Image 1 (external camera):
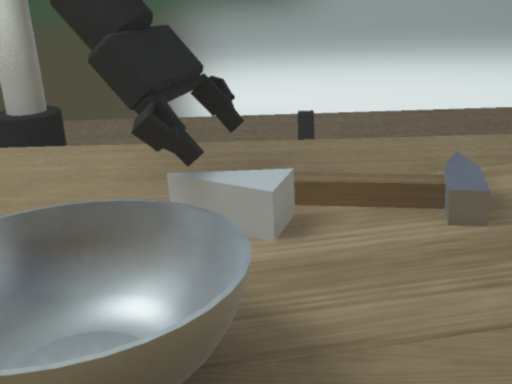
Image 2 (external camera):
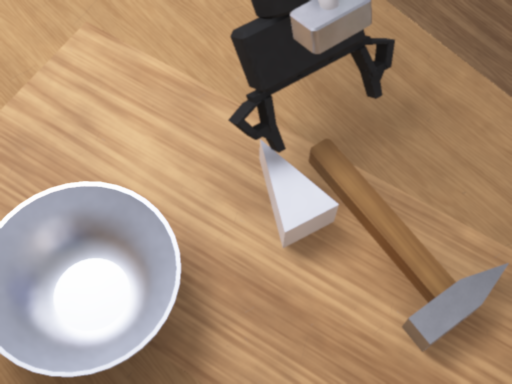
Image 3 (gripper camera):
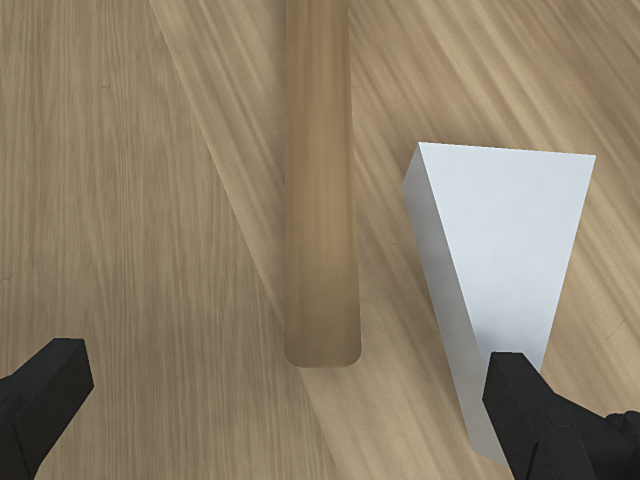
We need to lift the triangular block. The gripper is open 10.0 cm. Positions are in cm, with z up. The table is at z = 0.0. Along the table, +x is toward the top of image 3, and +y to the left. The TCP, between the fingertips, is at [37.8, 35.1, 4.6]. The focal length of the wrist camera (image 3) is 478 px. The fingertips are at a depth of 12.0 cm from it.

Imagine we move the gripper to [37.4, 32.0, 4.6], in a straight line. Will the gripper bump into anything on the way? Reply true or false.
false

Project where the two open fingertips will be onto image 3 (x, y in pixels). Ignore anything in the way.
[210, 378] and [613, 392]

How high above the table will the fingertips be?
4.6 cm

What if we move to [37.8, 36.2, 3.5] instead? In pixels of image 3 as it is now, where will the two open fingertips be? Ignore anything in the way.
[70, 365] and [433, 377]
